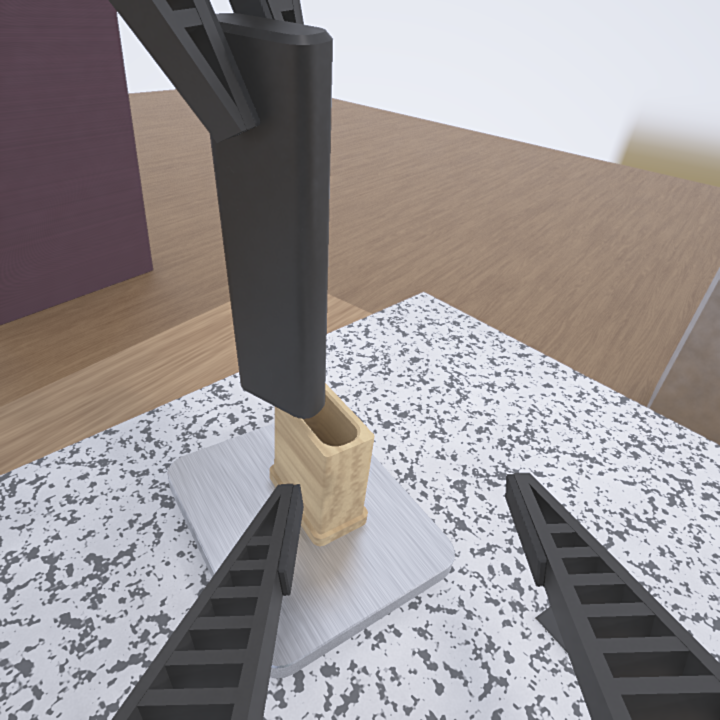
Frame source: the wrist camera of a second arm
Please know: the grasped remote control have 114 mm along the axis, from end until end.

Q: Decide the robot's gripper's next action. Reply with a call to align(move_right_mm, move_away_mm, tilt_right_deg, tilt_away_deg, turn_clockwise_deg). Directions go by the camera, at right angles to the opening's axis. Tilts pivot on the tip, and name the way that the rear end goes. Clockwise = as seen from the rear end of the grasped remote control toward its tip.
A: align(15.1, 3.5, 2, 5, 24)
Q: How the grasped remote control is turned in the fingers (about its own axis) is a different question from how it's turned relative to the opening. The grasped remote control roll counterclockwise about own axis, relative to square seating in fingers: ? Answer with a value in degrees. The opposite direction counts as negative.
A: 0.0
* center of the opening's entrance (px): (322, 413)
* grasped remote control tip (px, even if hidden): (282, 394)
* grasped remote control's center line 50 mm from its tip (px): (276, 275)
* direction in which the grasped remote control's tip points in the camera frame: [-0.05, 0.76, 0.65]
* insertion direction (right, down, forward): [-0.09, 0.82, 0.57]
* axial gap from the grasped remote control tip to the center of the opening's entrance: 1.15 cm
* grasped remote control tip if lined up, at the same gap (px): (324, 390)
